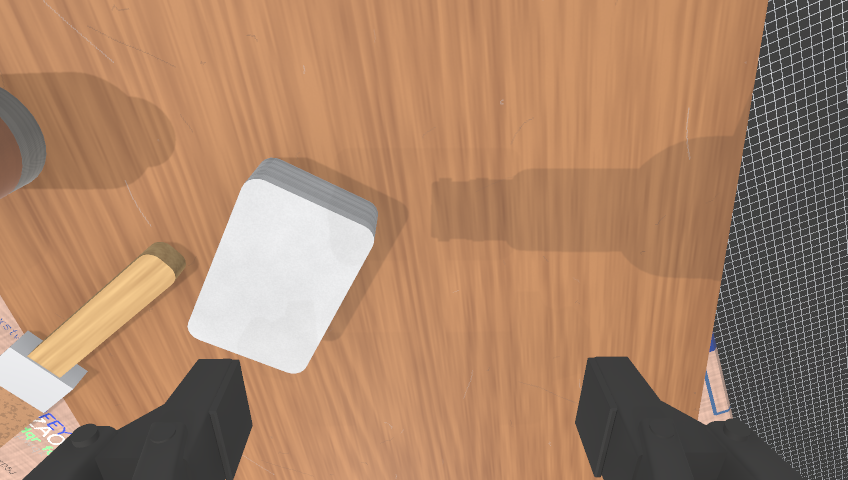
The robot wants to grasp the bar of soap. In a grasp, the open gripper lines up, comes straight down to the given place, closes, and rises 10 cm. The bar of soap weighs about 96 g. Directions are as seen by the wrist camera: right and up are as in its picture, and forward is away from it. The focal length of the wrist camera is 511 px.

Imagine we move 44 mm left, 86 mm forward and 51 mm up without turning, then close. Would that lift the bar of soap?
Yes

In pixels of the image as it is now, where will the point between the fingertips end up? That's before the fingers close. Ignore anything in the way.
(312, 208)

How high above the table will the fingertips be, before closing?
13 mm

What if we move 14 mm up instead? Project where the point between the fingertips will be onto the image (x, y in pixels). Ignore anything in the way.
(413, 335)

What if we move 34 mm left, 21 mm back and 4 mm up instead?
(253, 404)

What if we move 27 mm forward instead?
(416, 365)

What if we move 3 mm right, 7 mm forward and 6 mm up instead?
(425, 359)
